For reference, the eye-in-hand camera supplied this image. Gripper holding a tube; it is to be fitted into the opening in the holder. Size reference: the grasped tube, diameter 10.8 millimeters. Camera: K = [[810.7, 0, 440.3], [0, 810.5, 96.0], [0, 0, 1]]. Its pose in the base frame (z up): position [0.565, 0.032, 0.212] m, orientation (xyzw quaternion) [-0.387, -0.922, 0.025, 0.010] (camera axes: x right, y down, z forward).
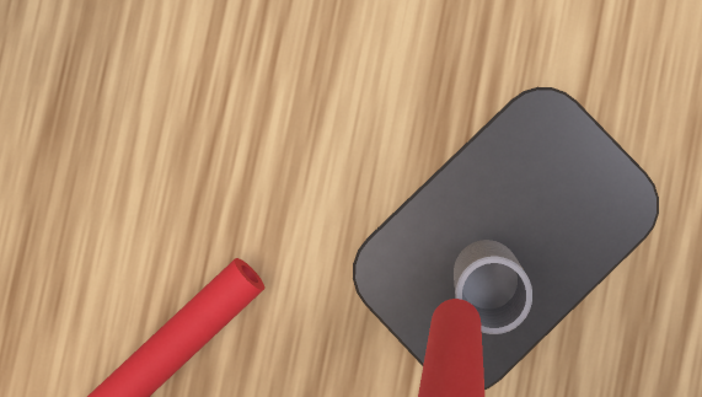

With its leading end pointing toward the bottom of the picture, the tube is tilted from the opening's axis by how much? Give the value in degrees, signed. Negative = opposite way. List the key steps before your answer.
Leading end at (456, 323)
30 mm back along its center line: (453, 368)
If it were straight, that would be at (459, 361)
The difference has a component of 6.8 px toward the bottom of the picture
At about 5.68 px/mm, that's 6.8 / 5.68 = 1.2 mm
Its back end leans asin(1.2 / 30) = 2° that way, so its leading end points toward the top of the picture
So: -2

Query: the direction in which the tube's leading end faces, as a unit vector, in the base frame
[-0.05, 0.00, -1.00]

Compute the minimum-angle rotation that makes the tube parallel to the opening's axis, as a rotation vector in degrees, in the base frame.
[0, -3, 0]

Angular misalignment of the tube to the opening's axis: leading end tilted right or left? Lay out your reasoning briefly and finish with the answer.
Leading end at (456, 323)
30 mm back along its center line: (453, 368)
If it were straight, that would be at (459, 361)
The difference has a component of 5.9 px left
At about 5.59 px/mm, that's 5.9 / 5.59 = 1.1 mm
Its back end leans asin(1.1 / 30) = 2° that way, so its leading end points right
So: right

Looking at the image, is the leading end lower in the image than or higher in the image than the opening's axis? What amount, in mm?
lower, 5.6 mm

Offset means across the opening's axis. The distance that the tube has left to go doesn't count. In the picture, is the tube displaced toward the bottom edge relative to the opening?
Yes

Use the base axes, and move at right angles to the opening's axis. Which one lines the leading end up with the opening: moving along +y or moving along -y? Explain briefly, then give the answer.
Move right ≈ 8.4 mm, along [-0.70, 0.71, 0.00]
Move toward the bottom of the picture ≈ -5.6 mm, along [0.71, 0.70, 0.00]
y: 8.4 × 0.71 + -5.6 × 0.7 = 2.0 mm
So: +y

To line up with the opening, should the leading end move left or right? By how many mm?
right, 8.4 mm

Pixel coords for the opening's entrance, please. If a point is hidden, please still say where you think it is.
(494, 295)

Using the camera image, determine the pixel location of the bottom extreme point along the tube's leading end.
(456, 348)

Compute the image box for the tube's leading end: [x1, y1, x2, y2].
[431, 298, 480, 348]

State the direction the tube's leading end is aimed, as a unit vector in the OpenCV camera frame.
[0.04, 0.01, 1.00]

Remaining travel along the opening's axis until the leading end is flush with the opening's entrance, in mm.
Can't tell exactly when looking along the axis: roughly 0 to 11 mm. A side view would settle it.

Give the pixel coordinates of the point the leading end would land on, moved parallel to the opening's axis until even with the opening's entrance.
(455, 321)
